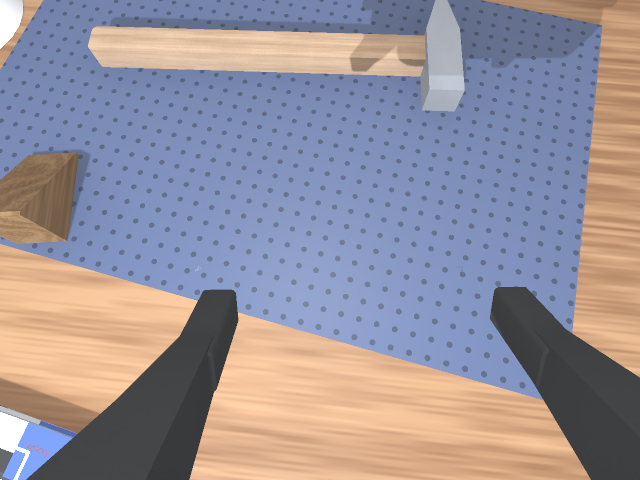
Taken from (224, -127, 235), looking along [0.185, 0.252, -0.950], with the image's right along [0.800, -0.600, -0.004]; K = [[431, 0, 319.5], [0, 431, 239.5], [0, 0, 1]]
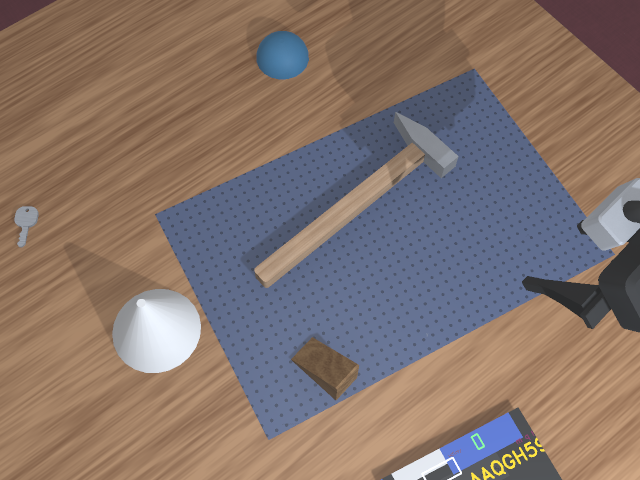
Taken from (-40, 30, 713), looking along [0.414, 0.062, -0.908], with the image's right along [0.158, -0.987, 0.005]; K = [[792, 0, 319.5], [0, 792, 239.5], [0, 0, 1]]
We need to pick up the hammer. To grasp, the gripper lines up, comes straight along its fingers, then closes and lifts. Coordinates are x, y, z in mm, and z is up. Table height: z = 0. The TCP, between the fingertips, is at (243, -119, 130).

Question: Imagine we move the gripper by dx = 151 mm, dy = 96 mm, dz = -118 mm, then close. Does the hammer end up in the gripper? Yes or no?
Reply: Yes

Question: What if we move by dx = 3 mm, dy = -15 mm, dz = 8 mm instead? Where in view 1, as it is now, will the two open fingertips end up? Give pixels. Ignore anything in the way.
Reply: (279, 348) and (561, 345)

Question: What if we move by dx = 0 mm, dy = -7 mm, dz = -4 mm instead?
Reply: (255, 329) and (503, 327)

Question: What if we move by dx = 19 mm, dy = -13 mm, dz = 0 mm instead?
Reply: (330, 300) and (583, 298)

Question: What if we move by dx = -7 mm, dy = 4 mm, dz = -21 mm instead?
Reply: (221, 321) and (435, 319)
